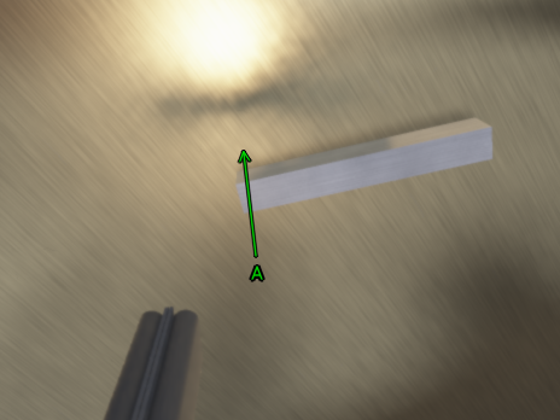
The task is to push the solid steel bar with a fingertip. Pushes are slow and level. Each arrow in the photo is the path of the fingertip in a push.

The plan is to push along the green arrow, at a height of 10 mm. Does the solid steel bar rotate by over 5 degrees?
Yes.
